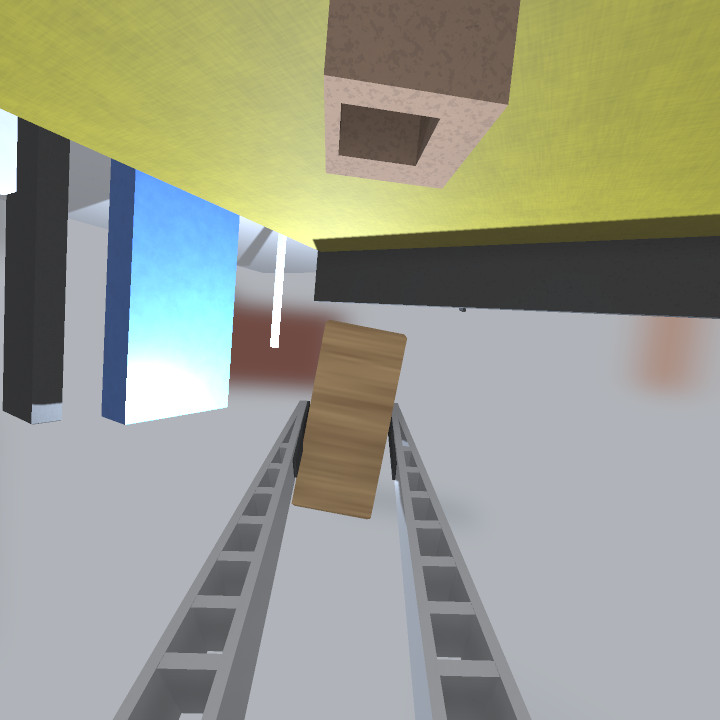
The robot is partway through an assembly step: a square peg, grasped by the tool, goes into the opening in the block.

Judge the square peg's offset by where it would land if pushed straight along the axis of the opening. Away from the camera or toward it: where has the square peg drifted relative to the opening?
Away from it
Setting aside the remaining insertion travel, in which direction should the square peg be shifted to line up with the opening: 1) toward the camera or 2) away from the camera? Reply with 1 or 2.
1
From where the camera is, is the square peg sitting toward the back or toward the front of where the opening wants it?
back
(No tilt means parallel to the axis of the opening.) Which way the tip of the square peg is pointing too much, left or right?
It points too much to the right.
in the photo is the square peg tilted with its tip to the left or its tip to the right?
right
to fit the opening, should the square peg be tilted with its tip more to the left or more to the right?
left
